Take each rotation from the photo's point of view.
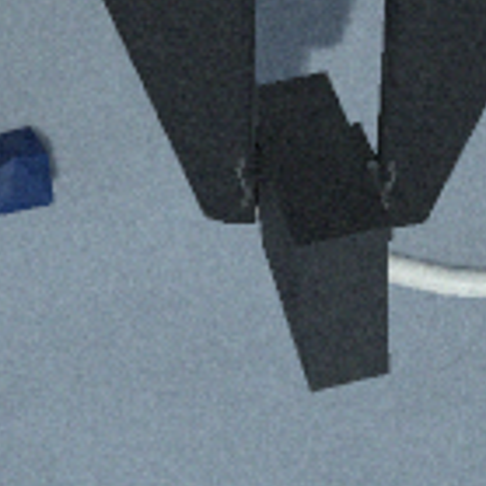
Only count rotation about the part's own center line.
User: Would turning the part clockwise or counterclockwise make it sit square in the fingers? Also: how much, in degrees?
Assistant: clockwise, 16°
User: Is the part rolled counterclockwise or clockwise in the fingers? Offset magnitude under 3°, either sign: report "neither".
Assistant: counterclockwise
